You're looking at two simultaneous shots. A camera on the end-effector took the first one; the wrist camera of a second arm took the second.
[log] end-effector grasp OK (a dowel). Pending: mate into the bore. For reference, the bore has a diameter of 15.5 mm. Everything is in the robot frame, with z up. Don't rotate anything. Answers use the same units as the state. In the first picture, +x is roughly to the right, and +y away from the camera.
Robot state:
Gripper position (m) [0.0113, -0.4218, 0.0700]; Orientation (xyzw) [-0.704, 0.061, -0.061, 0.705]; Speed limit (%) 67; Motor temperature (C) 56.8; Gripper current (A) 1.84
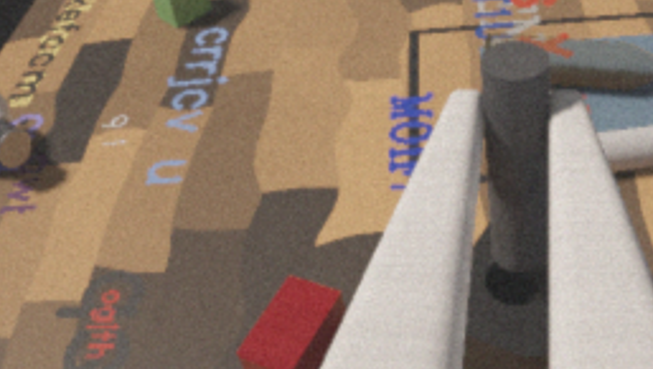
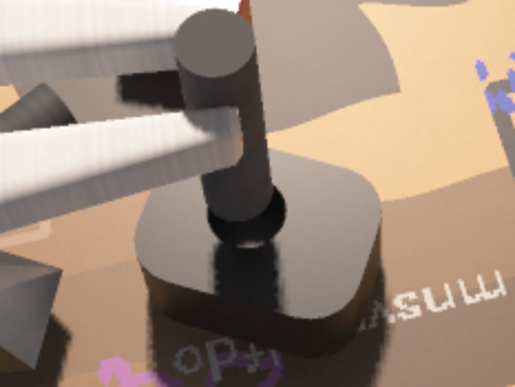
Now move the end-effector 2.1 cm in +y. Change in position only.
[0.0000, 0.0210, 0.0000]
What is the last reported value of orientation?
[-0.704, 0.061, -0.061, 0.705]
